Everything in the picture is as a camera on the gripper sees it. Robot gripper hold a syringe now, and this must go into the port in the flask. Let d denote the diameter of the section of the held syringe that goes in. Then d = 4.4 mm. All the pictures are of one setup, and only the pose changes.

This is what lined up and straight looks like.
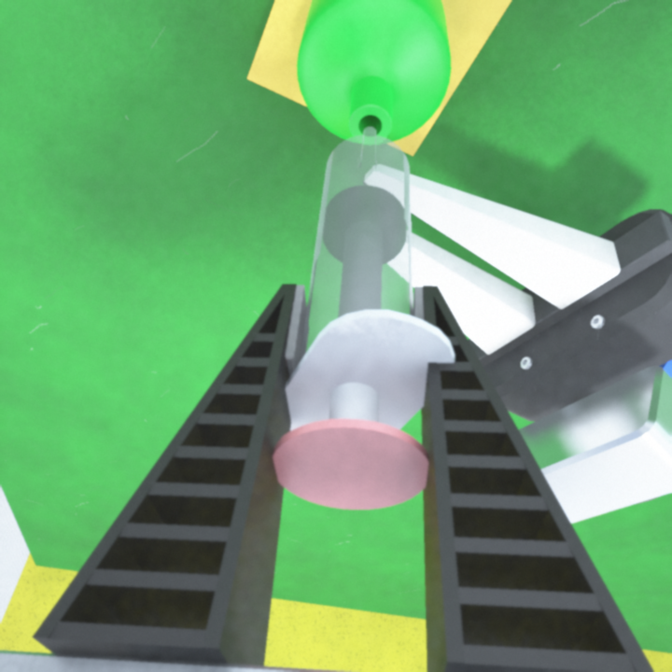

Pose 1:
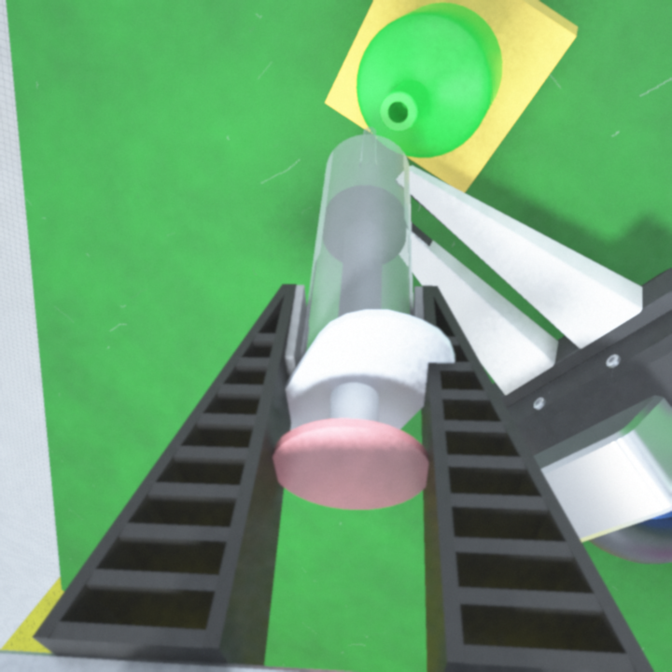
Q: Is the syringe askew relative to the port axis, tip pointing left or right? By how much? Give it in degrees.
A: 15.0 deg left
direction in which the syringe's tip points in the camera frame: [0.07, -0.74, 0.67]

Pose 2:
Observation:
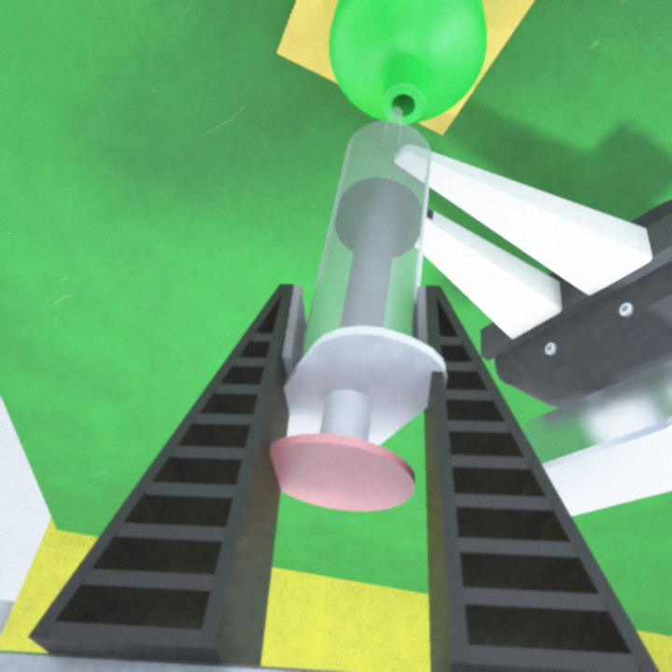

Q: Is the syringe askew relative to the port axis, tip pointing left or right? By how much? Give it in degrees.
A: 2.7 deg right
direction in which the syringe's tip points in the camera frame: [0.15, -0.79, 0.60]

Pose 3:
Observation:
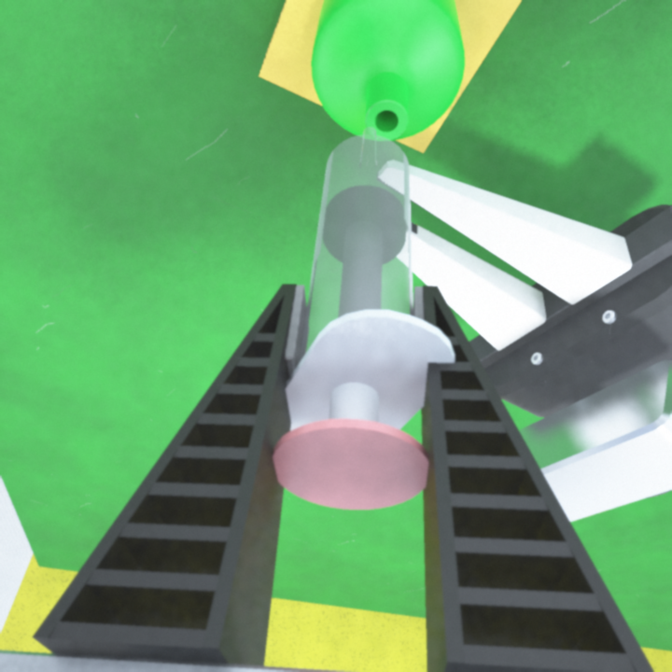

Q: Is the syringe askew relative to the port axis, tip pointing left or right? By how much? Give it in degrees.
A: 0.3 deg right
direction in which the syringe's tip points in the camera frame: [0.07, -0.74, 0.67]

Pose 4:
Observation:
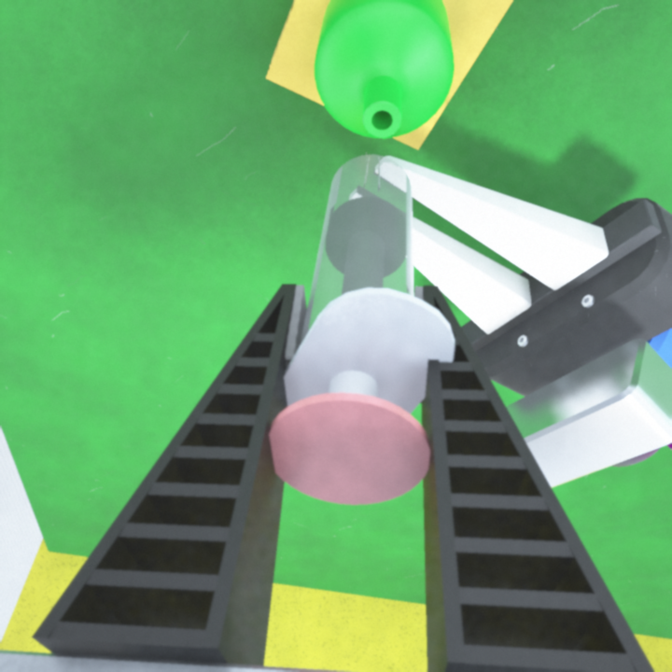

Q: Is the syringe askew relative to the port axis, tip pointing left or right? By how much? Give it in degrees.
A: 1.0 deg right
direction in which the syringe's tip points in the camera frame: [0.09, -0.65, 0.76]

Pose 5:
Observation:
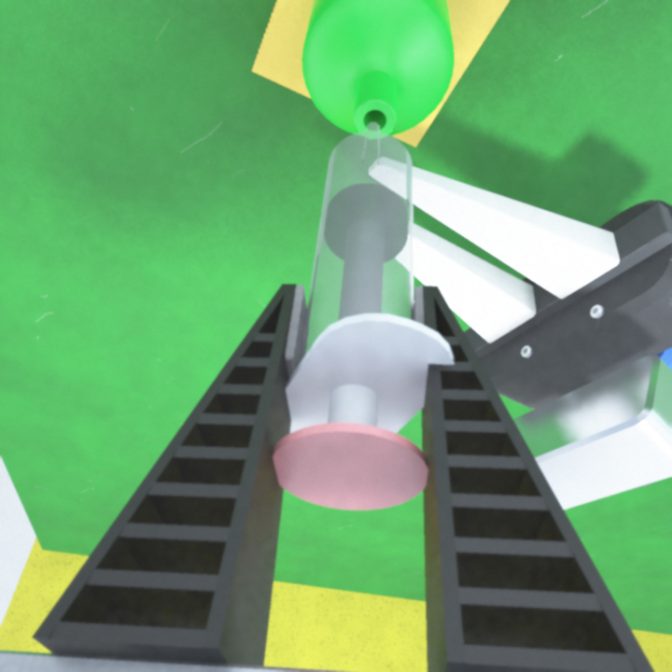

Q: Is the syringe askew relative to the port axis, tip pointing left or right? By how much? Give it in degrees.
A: 0.7 deg right
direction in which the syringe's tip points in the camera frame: [0.08, -0.75, 0.66]

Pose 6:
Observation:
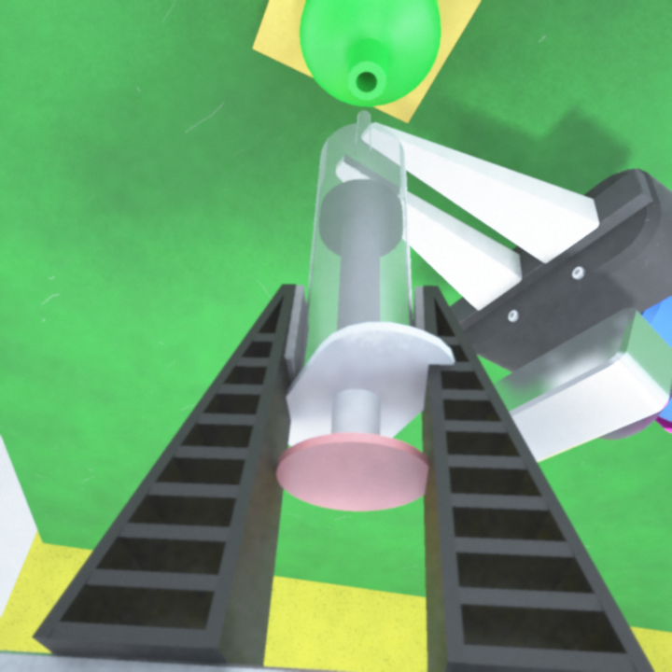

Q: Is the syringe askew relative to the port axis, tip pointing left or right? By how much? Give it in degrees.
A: 1.4 deg left
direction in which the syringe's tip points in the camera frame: [0.04, -0.78, 0.62]

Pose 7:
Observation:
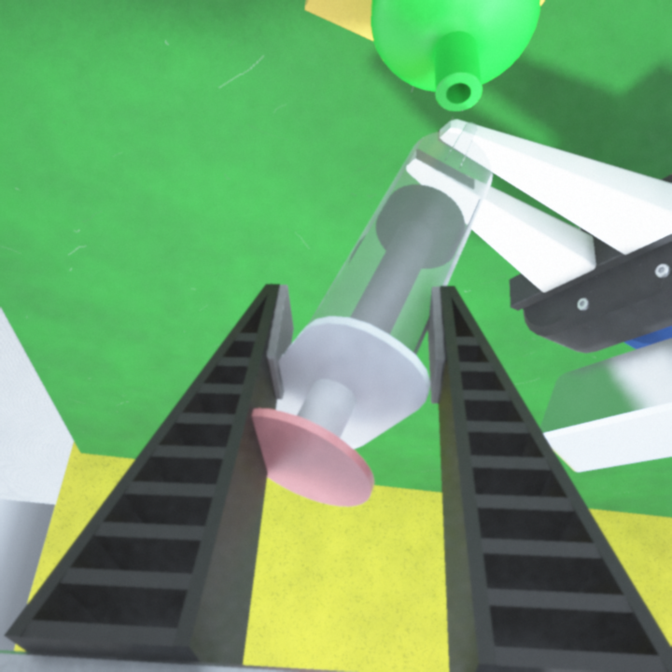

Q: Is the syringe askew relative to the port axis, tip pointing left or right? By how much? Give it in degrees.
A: 17.5 deg right
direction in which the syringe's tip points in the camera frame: [0.39, -0.72, 0.57]
